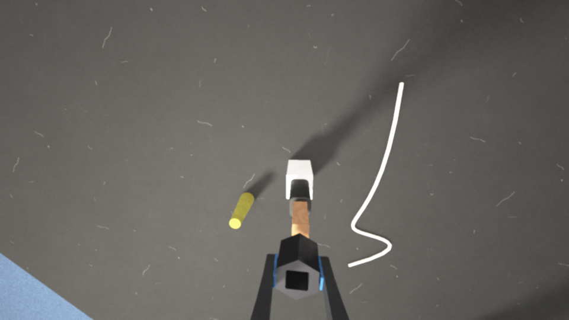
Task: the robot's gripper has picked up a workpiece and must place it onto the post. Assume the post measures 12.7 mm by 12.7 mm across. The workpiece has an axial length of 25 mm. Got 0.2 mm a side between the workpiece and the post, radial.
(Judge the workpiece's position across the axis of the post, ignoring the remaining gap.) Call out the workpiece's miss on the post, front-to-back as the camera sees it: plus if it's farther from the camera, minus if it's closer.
+3.0 mm
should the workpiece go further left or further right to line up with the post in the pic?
further right
